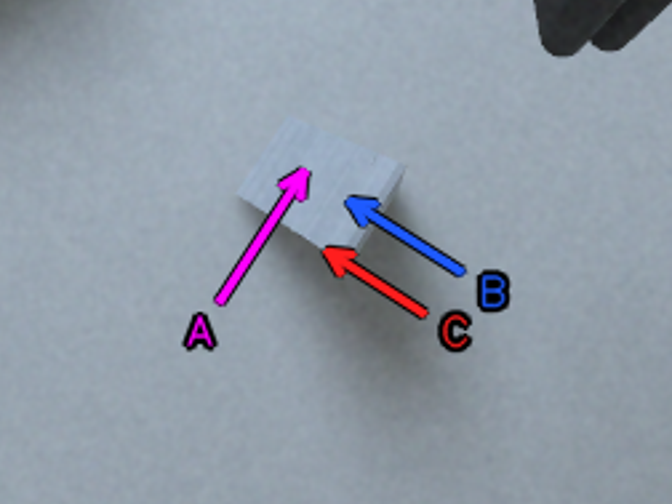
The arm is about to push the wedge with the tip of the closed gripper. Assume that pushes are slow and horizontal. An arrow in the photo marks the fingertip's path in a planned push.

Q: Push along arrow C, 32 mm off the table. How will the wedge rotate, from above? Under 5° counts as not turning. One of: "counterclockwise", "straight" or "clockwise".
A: clockwise
